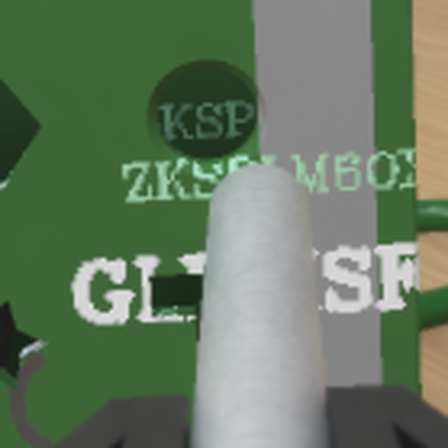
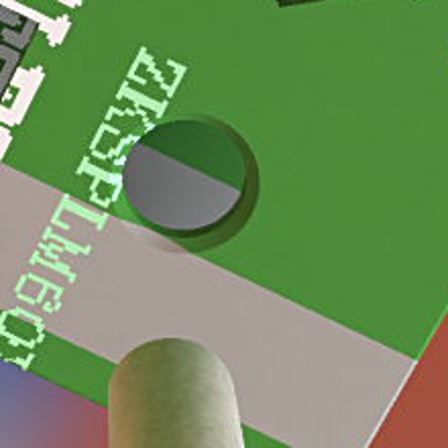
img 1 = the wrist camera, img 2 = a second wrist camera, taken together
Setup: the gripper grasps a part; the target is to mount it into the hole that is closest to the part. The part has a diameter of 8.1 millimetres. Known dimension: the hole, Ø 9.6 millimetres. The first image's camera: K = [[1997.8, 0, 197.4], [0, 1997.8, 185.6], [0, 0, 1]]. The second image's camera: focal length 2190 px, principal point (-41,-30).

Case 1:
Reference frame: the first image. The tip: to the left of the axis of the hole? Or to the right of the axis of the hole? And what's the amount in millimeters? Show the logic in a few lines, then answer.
Tip at (259,212), hole at (207,118)
Gap along the axis ≈ 30.0 mm
Pushed straight in, it lands at (252,116)
Its miss has a component of 45.8 px right
Scale that way ≈ 10.58 px/mm
Offset = 45.8 / 10.58 = 4.3 mm
Answer: 4.3 mm right
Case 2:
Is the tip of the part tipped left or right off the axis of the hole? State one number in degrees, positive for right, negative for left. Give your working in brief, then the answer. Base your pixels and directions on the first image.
Tip at (259,212)
30 mm back along its center line: (260,347)
If it were straight, that would be at (269,349)
The difference has a component of 8.9 px left
At about 15.22 px/mm, that's 8.9 / 15.22 = 0.6 mm
Its back end leans asin(0.6 / 30) = 1° that way, so its tip points right
Answer: +1
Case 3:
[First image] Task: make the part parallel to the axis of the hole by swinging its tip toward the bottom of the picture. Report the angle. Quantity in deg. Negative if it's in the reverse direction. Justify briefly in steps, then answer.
Tip at (259,212)
30 mm back along its center line: (260,347)
If it were straight, that would be at (269,349)
The difference has a component of 2.4 px toward the top of the picture
At about 14.2 px/mm, that's 2.4 / 14.2 = 0.2 mm
Its back end leans asin(0.2 / 30) = 0° that way
Answer: 0
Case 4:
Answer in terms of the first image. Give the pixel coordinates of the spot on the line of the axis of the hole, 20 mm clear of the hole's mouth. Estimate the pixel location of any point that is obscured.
(206,179)
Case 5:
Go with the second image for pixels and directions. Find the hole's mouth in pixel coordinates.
(184,183)
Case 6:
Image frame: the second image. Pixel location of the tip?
(170,397)
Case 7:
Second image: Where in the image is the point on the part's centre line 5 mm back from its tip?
(174,430)
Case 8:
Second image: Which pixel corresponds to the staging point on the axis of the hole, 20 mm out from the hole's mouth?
(195,281)
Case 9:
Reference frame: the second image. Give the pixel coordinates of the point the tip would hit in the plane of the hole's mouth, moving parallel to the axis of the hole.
(159,230)
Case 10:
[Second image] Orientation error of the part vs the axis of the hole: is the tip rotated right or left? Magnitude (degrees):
1 deg left
